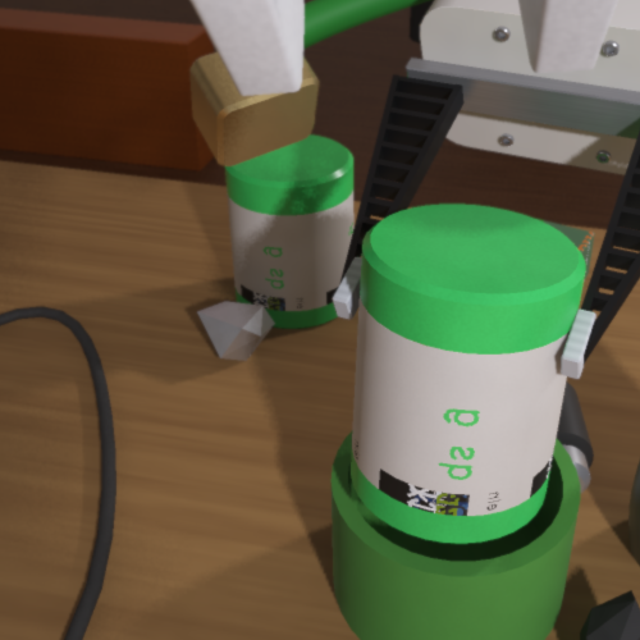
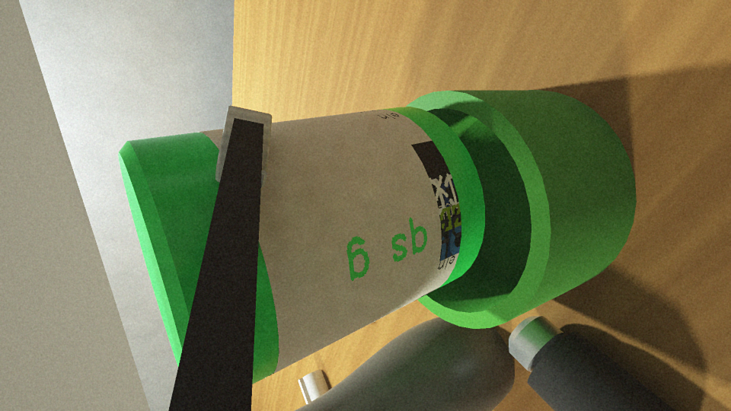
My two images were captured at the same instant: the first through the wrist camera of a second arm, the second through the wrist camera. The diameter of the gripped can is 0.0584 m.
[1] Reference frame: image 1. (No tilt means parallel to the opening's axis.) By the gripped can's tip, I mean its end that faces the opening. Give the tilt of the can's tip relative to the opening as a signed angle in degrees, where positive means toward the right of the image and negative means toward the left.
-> -2°
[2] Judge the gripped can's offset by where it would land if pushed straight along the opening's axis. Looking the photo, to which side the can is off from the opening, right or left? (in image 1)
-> Left
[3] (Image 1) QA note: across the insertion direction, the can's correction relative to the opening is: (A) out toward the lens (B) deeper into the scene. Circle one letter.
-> B
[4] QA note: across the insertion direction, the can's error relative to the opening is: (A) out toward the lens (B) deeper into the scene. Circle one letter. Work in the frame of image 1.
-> A
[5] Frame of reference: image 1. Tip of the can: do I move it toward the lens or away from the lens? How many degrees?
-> Away from the lens, 5°
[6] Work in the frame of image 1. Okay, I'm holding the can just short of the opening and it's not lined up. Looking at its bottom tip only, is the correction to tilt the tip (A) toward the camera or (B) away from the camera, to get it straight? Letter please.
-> B
